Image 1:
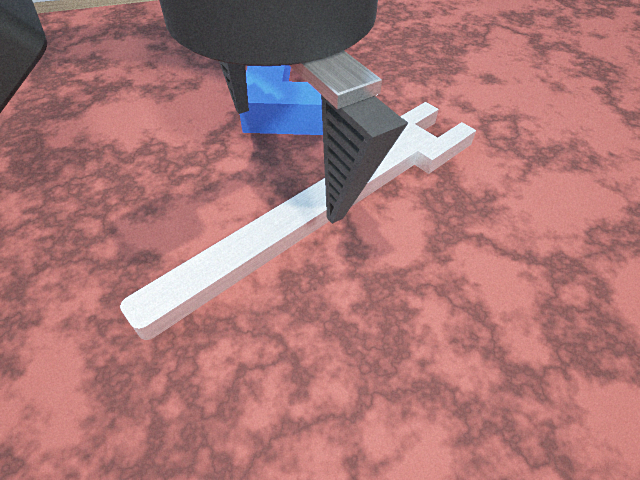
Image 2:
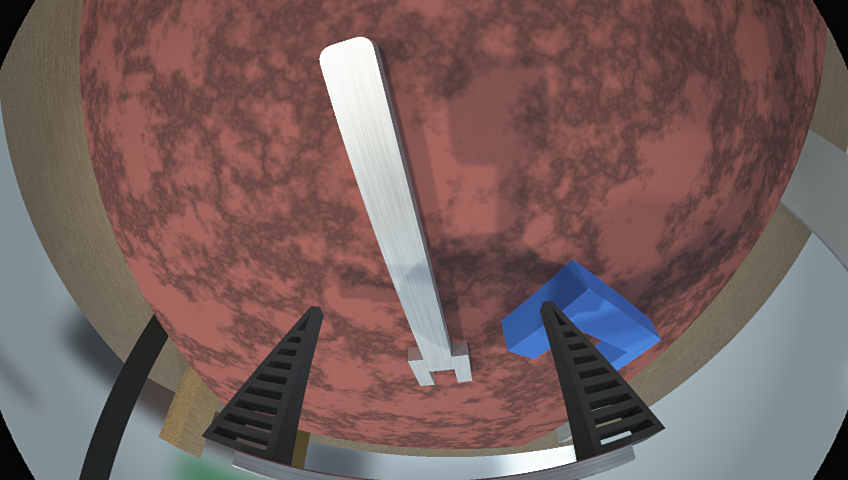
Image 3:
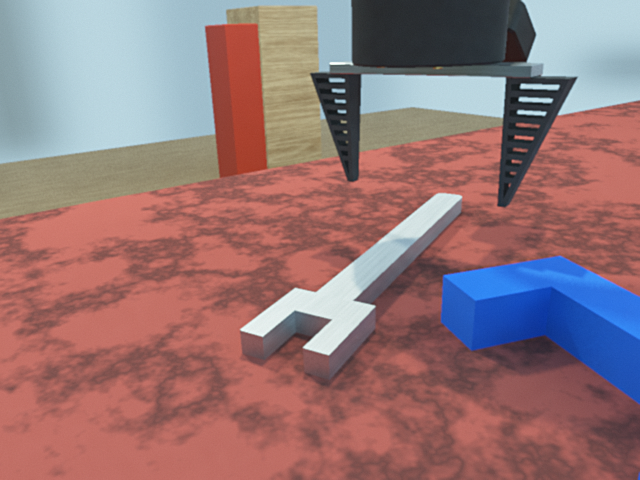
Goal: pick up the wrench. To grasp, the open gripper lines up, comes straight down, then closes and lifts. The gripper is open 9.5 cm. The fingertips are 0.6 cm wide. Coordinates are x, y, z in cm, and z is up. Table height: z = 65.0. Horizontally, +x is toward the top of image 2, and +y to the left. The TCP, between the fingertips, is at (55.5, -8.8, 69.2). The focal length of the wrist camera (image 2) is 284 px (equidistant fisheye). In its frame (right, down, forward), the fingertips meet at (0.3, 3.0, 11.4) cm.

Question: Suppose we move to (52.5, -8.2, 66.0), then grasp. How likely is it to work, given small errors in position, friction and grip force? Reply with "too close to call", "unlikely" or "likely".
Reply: too close to call
